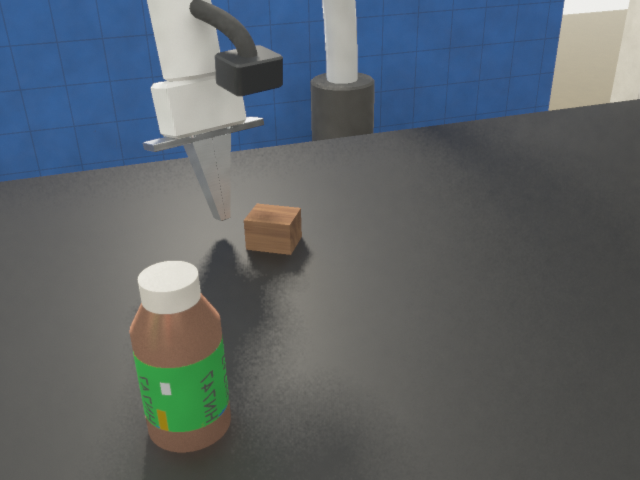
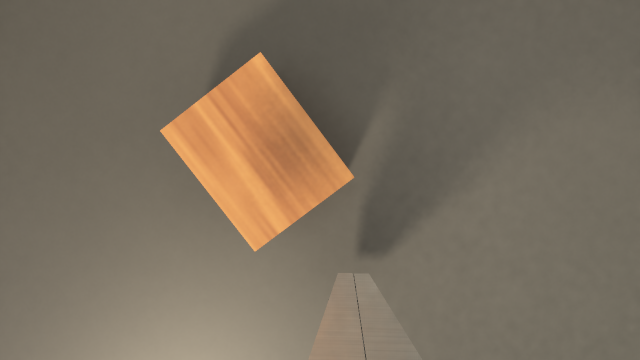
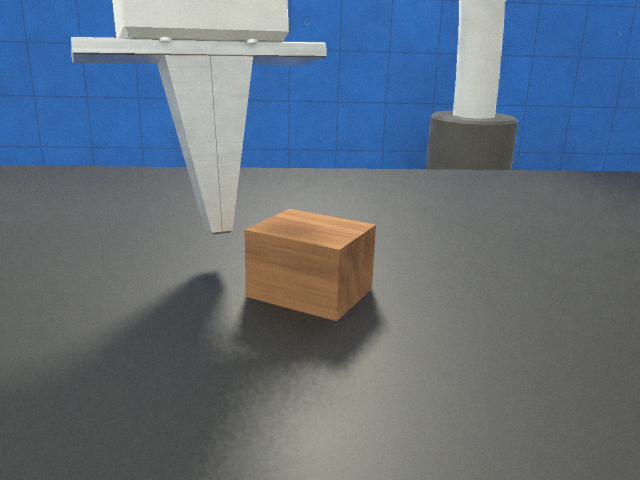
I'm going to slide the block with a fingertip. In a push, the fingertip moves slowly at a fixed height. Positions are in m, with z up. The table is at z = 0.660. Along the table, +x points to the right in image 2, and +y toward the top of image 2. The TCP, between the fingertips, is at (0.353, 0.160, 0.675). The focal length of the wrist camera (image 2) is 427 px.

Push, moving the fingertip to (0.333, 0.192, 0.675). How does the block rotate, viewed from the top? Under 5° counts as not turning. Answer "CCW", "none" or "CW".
none
